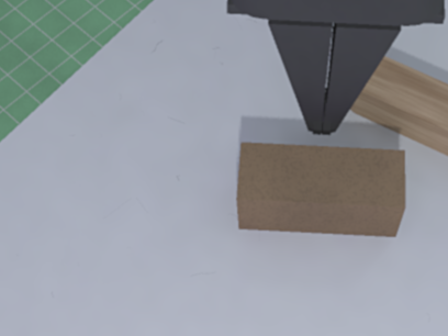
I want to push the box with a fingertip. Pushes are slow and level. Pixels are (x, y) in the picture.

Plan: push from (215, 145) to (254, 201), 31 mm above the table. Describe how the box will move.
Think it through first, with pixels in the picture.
In the picture, it goes mostly down.
The center of mass is at (319, 190). Projected to the push's height, it's at (321, 179).
The push's line passes left of the center of mass.
Pushing down, left of the center of mass, turns it counterclockwise.
Answer: It slides, and turns counterclockwise by about 20° (seen from above).
